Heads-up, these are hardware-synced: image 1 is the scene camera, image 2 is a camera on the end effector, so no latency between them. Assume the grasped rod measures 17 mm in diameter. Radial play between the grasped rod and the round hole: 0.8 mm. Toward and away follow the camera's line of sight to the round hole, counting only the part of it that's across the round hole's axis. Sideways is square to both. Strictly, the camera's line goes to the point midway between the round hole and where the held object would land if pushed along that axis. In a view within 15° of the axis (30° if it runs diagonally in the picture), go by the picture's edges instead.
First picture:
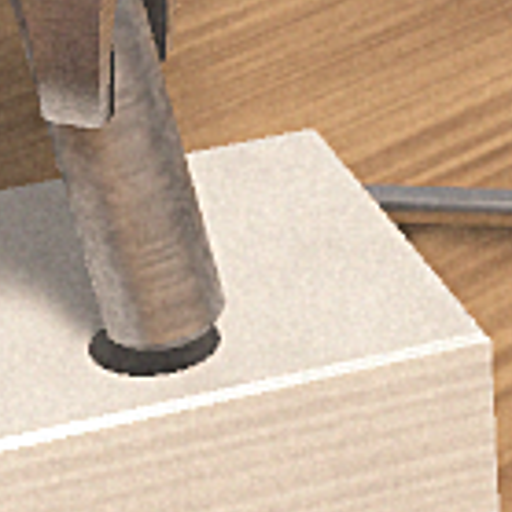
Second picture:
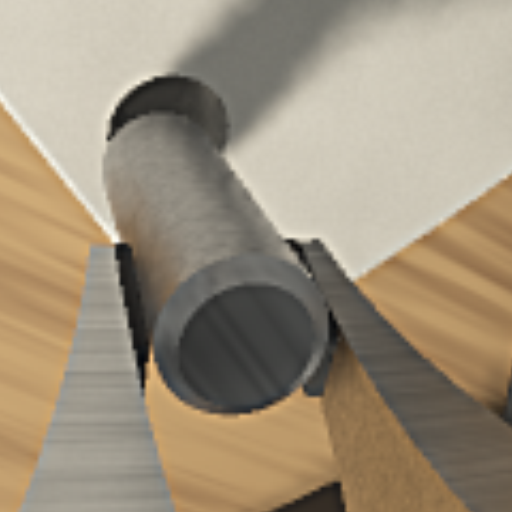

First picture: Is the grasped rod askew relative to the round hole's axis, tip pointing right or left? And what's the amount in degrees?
9.4 deg right

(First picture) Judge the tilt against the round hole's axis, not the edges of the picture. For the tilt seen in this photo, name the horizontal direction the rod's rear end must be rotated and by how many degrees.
Right, 9.4°

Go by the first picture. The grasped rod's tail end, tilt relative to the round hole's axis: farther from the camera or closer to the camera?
Farther

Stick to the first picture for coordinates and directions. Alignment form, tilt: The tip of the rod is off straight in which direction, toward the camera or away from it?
The tip is off straight by 3.7° toward the camera.

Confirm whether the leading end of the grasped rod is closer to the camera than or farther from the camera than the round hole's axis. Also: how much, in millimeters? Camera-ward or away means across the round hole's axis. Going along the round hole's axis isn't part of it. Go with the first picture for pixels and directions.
3.3 mm closer

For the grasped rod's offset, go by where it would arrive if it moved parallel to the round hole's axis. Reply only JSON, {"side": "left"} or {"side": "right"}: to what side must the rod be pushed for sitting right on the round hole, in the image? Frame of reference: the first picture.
{"side": "left"}

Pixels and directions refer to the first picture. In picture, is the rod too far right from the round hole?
Yes
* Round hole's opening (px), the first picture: (154, 343)
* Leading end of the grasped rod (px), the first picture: (170, 328)
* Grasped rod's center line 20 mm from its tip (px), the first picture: (133, 199)
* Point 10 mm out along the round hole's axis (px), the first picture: (148, 280)
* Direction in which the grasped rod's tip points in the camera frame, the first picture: [0.23, 0.92, 0.31]
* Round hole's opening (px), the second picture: (169, 132)
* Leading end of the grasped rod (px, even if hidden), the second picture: (157, 165)
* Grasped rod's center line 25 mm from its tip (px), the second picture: (186, 223)
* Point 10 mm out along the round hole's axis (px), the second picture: (179, 162)
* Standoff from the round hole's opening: 3.9 mm
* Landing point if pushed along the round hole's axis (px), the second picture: (154, 153)
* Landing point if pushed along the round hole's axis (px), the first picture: (172, 352)
